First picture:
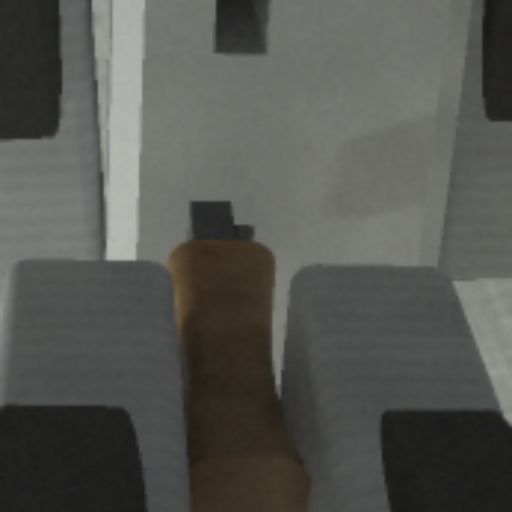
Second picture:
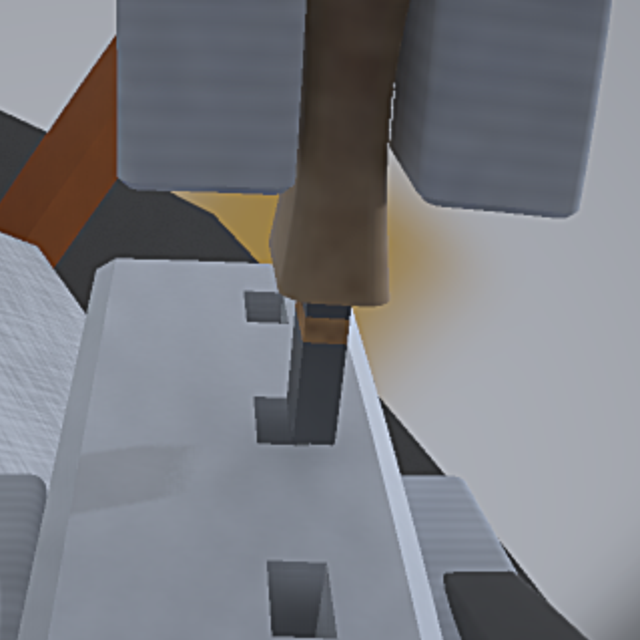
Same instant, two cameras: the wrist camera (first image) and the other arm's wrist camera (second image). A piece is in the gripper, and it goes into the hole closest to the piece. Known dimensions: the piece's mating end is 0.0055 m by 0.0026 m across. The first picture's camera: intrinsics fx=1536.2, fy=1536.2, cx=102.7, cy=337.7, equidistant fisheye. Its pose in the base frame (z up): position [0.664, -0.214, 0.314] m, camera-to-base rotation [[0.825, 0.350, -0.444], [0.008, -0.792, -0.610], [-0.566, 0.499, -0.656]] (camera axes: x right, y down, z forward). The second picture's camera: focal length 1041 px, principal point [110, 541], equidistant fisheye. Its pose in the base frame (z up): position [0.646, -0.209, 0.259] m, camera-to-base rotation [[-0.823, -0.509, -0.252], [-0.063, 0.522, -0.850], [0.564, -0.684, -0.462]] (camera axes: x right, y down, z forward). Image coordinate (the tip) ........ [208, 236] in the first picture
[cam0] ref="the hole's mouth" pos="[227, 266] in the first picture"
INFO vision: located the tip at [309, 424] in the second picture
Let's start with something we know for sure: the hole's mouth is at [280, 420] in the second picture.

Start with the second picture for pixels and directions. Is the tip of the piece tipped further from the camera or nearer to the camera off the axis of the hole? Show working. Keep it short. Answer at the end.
Tip at [309, 424]
20 mm back along its center line: [339, 115]
If it were straight, that would be at [338, 117]
The difference has a component of 2.9 px further from the camera
At about 4.1 px/mm, that's 2.9 / 4.1 = 0.7 mm
Its tail end leans asin(0.7 / 20) = 2° that way, so its tip points nearer to the camera
Answer: nearer

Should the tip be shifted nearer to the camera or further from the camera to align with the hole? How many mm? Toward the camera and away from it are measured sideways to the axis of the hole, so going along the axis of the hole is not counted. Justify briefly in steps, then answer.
The second picture: tip at [309, 424], hole at [280, 420]
The first picture: tip at [208, 236], hole at [227, 266]
Let g be the gap along the axis, d the offset away from the second picture's camera, and s the offset to the right in the second picture
s ≈ 1.9 mm
In the second picture it looks -0.1 mm out along the axis: 0.86 g + 0.5 d - 0.01 s = -0.1
In the first picture it looks -2.1 mm out along the axis: 0.49 g + 0.83 d - 0.27 s = -2.1
Solving: g = 1.5 mm, d = -2.8 mm
Answer: 2.8 mm further

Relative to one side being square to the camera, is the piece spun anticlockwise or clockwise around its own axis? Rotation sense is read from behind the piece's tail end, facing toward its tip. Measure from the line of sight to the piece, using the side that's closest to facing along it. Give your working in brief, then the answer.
Across its tip, its midline runs from [289, 423] to [329, 425]
Square to the camera, that would run from [289, 421] to [329, 426]
So it's rolled about 8° anticlockwise
Answer: anticlockwise
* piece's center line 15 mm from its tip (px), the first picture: [221, 366]
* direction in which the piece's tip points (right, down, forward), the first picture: [0.01, -0.55, 0.83]
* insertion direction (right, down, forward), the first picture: [0.00, -0.53, 0.85]
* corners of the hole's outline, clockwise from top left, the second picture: [253, 396], [301, 398], [309, 445], [257, 443]
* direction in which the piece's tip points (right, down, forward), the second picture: [0.00, 0.81, 0.58]
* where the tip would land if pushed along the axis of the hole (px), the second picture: [307, 446]
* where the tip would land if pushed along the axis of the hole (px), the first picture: [206, 224]

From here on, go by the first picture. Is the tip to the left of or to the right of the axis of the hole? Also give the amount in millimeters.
1.0 mm left

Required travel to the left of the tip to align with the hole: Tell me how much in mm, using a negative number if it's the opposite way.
-1.0
